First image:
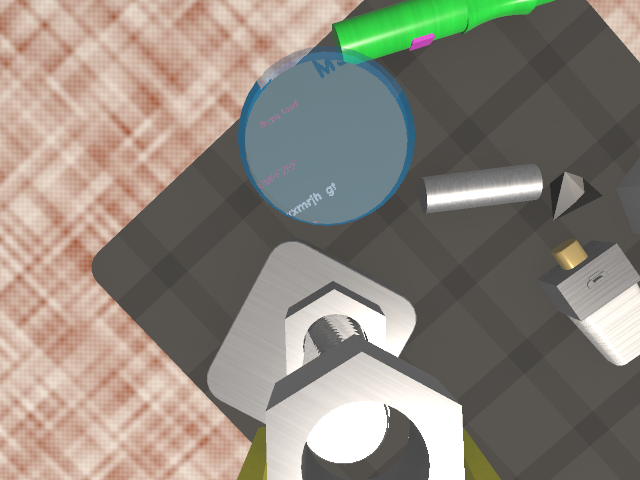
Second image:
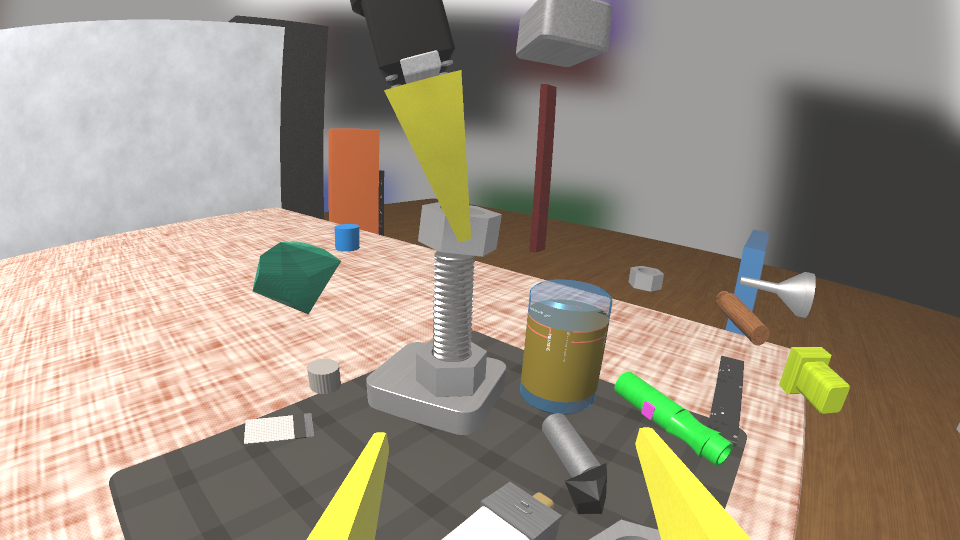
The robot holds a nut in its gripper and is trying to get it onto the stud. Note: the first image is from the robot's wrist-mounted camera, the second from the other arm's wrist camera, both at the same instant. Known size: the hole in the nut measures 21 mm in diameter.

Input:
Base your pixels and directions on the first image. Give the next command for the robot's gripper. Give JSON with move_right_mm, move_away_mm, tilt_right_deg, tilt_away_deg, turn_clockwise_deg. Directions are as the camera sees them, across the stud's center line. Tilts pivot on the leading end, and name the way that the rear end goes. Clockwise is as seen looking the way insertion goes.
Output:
{"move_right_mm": -2.6, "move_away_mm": 0.6, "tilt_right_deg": -1, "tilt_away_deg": 6, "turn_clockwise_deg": 0}
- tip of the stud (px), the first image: [343, 421]
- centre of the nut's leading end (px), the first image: [357, 427]
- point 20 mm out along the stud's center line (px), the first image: [348, 476]
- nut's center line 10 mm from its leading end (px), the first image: [361, 448]
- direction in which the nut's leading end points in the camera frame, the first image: [0.00, 0.03, 1.00]
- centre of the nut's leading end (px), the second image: [457, 245]
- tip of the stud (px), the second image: [454, 253]
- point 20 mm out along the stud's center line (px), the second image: [456, 211]
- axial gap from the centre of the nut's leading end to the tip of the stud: 4.5 mm
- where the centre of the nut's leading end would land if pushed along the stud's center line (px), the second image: [457, 254]
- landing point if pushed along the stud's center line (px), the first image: [355, 416]
